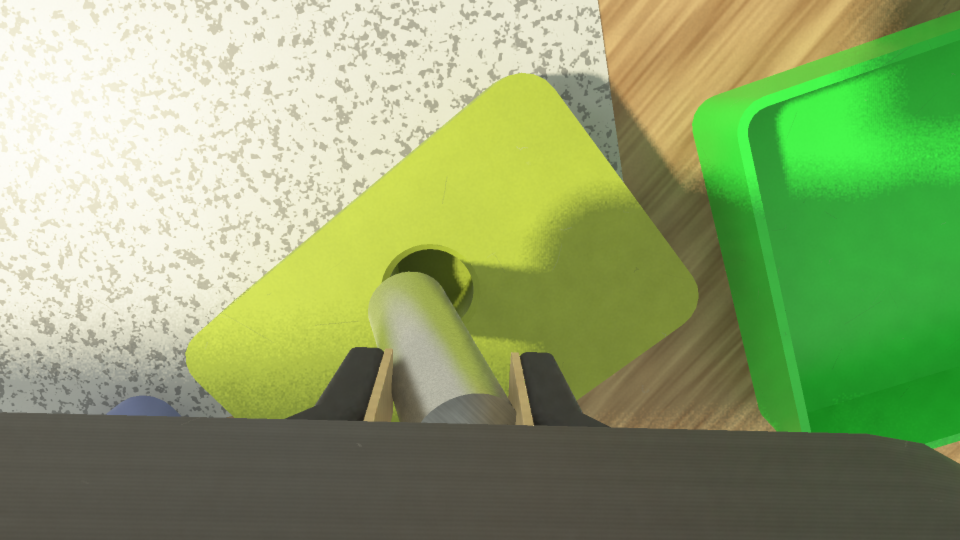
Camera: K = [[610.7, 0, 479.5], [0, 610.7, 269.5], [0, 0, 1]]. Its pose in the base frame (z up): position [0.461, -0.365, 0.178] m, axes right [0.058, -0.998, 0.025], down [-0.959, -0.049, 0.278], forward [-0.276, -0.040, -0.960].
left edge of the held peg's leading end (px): x=368, y=305
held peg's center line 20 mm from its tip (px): x=425, y=348
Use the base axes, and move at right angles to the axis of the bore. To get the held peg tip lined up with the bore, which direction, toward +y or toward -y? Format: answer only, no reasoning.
-y
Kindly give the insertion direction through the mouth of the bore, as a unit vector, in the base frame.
[0.00, 0.00, -1.00]
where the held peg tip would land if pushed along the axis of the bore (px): x=411, y=296
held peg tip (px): x=408, y=308
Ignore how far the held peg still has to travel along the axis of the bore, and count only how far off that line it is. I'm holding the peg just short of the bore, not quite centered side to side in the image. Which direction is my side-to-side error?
Leftward.
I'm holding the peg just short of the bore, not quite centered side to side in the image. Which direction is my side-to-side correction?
Rightward.
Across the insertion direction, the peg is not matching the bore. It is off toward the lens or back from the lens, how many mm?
Back from the lens, 2 mm.
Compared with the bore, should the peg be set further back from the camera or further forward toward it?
Further forward
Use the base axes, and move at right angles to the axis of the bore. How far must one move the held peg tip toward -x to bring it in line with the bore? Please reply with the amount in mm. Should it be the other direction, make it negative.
-1
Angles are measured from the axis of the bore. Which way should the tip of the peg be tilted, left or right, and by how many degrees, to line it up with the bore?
Right, 16.7 degrees
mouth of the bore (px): x=430, y=292
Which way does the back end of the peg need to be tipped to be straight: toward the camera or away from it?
The back end needs to be tipped toward the camera.
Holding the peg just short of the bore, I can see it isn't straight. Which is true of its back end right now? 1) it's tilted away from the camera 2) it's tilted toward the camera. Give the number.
1
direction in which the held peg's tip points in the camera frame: [-0.29, -0.37, 0.88]
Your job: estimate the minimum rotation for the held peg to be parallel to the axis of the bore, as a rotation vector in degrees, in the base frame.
[-16, 6, 0]
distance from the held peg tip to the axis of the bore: 5 mm
